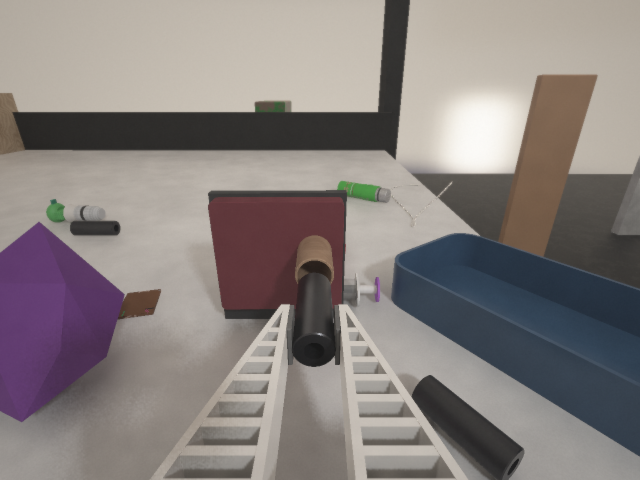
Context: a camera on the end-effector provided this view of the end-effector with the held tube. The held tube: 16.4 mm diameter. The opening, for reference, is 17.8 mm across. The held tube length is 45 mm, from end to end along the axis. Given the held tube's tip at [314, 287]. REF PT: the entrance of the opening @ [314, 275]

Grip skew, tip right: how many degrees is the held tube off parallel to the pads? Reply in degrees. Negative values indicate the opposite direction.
-1
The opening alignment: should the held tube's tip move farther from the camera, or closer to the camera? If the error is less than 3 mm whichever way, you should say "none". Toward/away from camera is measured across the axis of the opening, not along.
none
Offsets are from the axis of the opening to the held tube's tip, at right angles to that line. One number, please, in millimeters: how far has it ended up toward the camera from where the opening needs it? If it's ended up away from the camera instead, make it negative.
-2.0 mm
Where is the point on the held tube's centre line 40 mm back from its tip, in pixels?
[314, 341]
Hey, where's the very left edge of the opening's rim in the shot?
[297, 275]
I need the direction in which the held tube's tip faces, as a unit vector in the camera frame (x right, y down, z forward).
[-0.01, -0.40, 0.92]
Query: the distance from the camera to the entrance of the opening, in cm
17.2 cm
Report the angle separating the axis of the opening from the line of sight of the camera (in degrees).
30°
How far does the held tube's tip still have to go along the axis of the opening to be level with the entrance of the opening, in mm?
7.8 mm
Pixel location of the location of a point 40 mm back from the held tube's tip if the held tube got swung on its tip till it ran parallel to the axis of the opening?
[314, 341]
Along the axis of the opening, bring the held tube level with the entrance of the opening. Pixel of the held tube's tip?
[314, 279]
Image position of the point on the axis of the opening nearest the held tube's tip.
[314, 283]
